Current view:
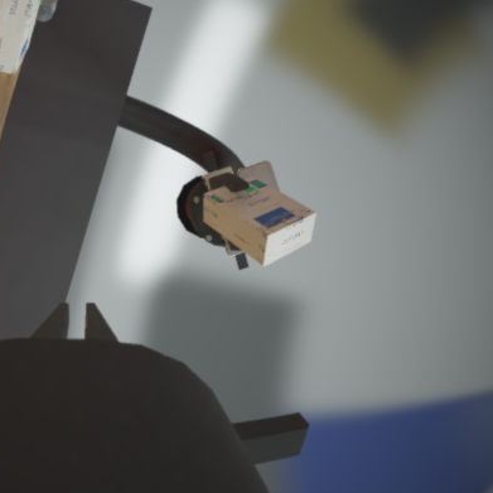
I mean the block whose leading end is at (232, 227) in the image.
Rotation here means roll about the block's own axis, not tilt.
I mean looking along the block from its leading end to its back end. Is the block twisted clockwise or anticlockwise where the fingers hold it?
Clockwise
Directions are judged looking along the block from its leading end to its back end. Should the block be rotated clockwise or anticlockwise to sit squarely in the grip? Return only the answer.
Anticlockwise
